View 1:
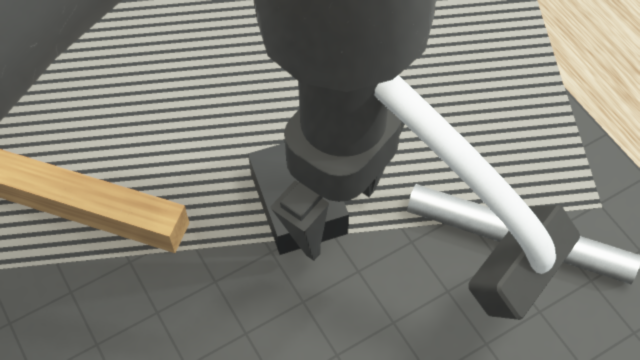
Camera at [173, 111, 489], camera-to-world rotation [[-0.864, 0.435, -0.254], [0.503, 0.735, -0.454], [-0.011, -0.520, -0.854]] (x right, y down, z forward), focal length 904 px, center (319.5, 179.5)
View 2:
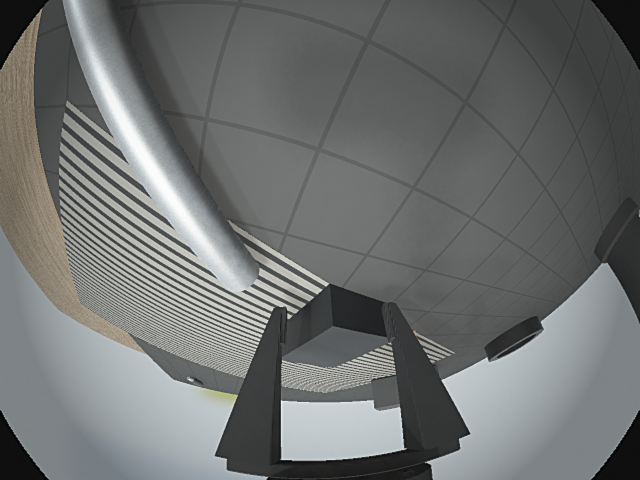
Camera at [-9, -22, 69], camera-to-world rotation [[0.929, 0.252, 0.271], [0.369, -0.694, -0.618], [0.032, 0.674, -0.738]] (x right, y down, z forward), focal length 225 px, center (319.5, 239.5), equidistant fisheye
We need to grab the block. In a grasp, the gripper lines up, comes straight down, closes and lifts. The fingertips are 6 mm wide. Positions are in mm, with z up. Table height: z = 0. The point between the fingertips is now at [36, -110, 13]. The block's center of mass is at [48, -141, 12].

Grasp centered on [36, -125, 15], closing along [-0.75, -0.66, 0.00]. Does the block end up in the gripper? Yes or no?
No
